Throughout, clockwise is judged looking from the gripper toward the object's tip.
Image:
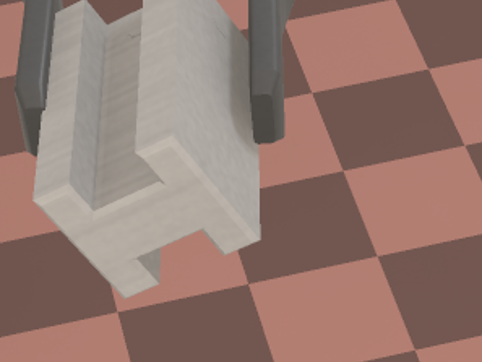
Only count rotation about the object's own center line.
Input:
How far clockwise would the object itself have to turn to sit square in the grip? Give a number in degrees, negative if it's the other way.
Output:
-27
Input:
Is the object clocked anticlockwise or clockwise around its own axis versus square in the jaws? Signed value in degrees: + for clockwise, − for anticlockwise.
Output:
27
